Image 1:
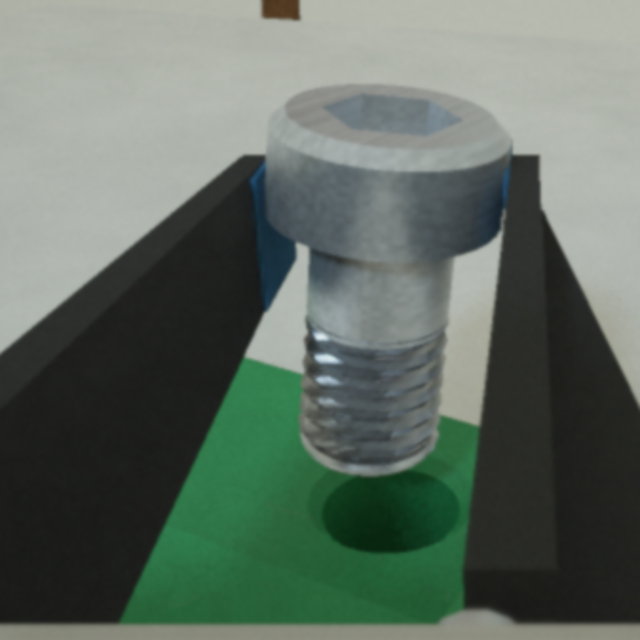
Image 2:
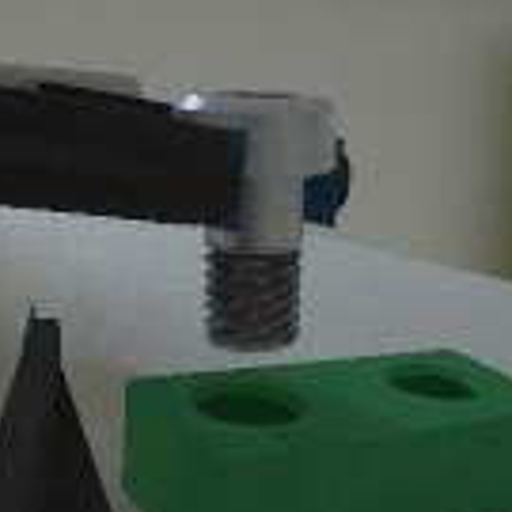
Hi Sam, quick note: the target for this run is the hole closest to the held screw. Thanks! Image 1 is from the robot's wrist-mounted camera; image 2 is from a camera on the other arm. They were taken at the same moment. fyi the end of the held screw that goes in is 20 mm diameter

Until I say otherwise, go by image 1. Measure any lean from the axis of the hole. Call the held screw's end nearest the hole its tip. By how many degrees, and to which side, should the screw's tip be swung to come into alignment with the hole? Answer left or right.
4 degrees, right
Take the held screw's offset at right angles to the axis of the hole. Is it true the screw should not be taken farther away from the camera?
No
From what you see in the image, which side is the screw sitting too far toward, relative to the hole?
The left
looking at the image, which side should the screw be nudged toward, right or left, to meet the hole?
right
